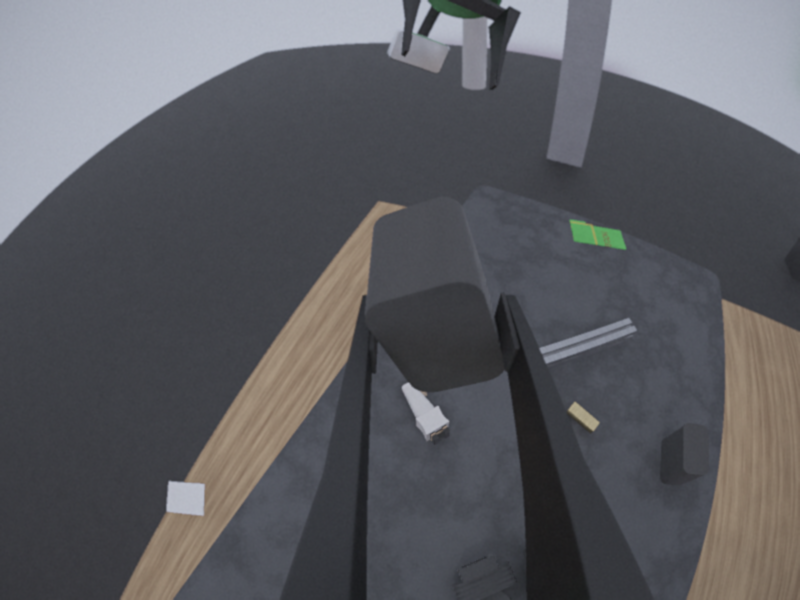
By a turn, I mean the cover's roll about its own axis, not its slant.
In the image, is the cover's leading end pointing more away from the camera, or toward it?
Away

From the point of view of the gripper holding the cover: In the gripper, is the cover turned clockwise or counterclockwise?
Counterclockwise
